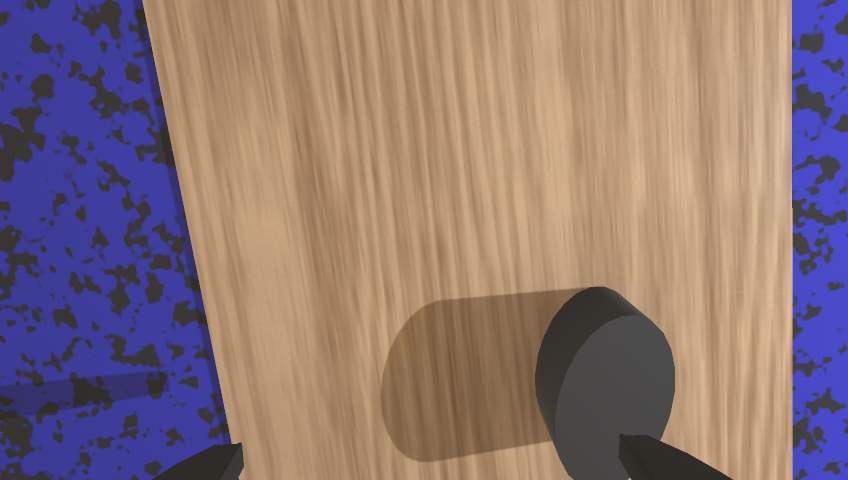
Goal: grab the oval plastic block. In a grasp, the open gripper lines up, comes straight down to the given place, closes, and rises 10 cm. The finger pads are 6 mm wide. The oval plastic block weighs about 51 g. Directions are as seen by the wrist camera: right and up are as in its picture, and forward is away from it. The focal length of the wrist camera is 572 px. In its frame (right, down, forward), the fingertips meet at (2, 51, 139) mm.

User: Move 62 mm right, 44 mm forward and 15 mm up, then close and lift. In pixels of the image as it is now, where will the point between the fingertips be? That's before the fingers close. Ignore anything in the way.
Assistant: (622, 352)

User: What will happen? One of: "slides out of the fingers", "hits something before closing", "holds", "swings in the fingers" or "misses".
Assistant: holds

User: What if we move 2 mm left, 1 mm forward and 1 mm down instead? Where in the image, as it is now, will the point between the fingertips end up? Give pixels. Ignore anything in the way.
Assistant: (420, 450)

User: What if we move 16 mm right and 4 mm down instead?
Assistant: (495, 465)

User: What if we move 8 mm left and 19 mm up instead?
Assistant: (396, 372)

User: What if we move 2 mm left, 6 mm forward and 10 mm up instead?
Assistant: (424, 403)

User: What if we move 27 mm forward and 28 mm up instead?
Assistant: (429, 319)

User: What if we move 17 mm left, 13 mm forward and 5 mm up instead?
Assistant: (365, 412)
